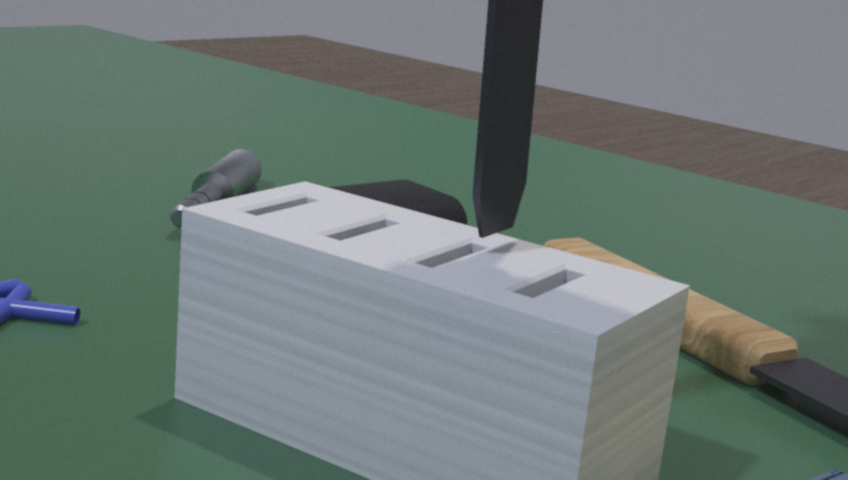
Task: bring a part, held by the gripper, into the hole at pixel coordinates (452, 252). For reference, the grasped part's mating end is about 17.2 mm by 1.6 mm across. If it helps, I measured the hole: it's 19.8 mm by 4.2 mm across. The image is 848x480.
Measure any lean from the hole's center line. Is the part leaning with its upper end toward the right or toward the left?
Its upper end is leaning toward the left.
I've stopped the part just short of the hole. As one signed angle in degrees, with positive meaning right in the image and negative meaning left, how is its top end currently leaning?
-2°
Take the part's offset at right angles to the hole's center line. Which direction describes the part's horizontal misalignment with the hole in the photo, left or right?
Right
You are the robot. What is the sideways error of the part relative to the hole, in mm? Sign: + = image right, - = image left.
+7.4 mm
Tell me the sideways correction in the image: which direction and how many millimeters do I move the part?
Left, 7.4 mm
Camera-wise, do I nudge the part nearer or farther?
nearer
